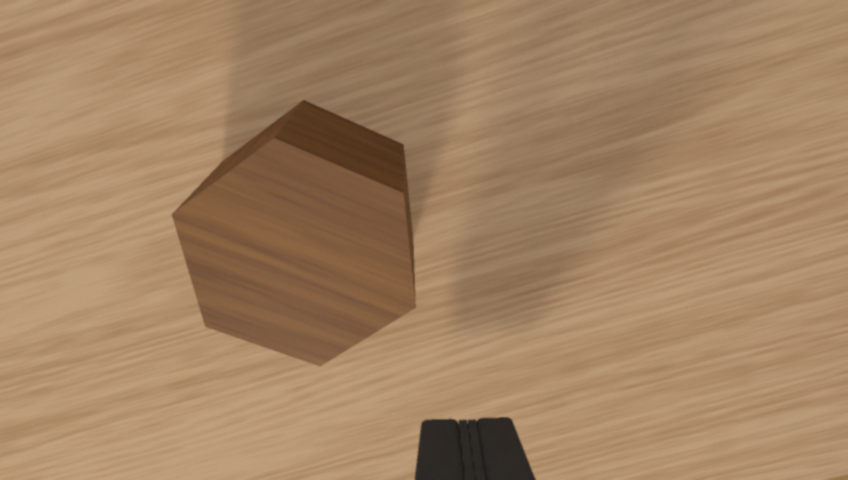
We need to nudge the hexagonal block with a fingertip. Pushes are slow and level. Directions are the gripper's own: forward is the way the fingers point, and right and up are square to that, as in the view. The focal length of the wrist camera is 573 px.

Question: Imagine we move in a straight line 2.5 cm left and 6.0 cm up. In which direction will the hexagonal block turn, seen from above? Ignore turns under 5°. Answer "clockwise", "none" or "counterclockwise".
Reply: counterclockwise

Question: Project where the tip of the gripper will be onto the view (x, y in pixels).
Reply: (357, 251)

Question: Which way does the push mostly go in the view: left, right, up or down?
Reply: up
